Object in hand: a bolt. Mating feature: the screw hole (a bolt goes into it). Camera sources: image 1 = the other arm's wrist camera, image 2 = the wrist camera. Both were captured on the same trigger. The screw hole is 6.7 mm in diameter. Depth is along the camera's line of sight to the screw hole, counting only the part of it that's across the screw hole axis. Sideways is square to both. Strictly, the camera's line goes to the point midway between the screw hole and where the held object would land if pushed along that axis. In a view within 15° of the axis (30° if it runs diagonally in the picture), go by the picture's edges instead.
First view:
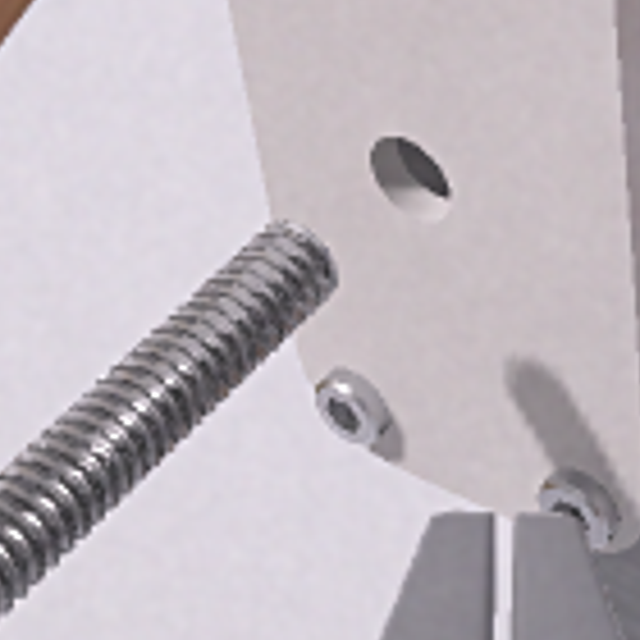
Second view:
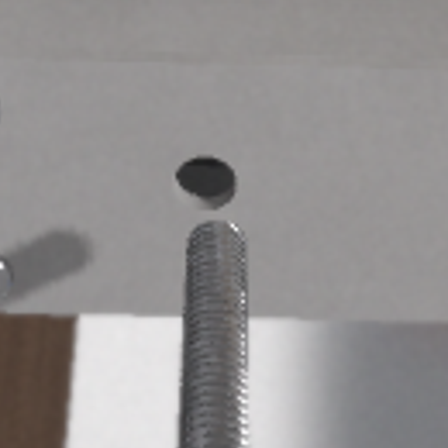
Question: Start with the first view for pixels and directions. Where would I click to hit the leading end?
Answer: (303, 257)

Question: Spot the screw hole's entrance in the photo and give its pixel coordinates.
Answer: (410, 179)

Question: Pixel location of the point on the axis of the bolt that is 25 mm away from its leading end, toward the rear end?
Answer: (23, 522)

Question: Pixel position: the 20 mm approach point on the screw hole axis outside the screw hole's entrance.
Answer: (205, 358)

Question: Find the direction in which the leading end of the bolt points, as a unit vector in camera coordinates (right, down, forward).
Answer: [0.52, -0.53, 0.67]

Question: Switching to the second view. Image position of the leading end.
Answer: (216, 242)

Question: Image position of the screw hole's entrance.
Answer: (205, 184)

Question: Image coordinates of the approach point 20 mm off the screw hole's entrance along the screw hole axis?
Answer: (201, 293)

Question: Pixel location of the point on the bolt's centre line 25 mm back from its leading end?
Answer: (213, 419)

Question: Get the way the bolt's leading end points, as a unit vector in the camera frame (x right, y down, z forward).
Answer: [-0.01, -0.57, 0.82]

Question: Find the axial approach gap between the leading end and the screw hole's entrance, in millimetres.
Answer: 11 mm

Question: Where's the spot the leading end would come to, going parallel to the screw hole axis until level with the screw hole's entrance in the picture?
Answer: (218, 186)

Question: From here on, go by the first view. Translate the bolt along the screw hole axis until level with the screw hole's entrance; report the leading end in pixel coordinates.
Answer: (411, 164)

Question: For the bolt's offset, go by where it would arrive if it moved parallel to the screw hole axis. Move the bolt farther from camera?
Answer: Yes

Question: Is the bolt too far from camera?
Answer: No

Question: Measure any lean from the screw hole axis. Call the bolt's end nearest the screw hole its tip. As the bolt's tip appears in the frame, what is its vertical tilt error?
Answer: Tip tilted up

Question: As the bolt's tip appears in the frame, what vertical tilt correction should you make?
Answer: Tip tilted down

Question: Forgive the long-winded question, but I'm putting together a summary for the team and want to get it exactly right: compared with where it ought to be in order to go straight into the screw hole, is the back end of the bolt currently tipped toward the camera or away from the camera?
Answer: Toward

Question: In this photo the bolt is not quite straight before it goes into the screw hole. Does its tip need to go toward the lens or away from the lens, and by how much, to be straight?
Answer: Toward the lens, 2°

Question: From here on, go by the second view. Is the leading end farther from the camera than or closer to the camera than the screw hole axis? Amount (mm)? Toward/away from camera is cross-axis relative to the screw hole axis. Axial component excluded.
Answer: 0 mm
